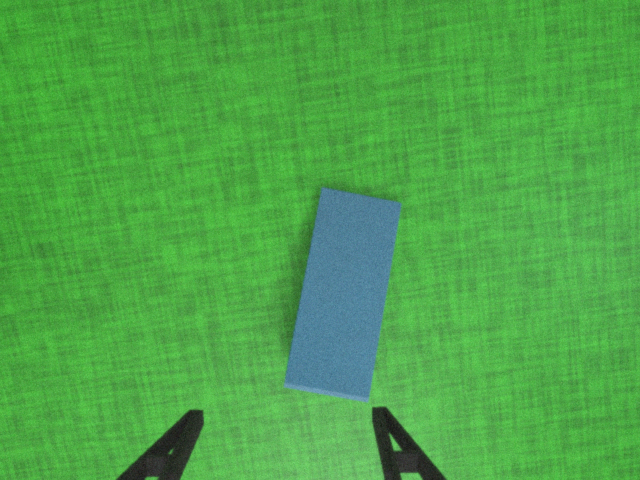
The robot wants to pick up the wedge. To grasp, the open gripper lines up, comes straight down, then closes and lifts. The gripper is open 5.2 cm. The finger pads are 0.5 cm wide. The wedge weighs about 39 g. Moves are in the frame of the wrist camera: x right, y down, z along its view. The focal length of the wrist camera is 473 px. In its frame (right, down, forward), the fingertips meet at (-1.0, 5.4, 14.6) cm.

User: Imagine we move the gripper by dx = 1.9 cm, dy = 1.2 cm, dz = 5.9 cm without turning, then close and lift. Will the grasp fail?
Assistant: Yes

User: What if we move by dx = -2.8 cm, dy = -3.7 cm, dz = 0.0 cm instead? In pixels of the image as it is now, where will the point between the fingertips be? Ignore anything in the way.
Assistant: (196, 296)

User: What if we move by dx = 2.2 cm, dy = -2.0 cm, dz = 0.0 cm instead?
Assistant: (358, 349)

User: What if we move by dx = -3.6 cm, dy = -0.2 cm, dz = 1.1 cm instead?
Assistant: (183, 396)

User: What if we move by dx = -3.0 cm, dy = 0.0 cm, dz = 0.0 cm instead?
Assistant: (192, 415)

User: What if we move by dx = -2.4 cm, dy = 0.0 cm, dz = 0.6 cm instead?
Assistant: (216, 408)

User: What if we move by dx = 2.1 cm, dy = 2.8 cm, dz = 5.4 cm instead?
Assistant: (345, 434)

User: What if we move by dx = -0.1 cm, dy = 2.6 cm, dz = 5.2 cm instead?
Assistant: (294, 431)
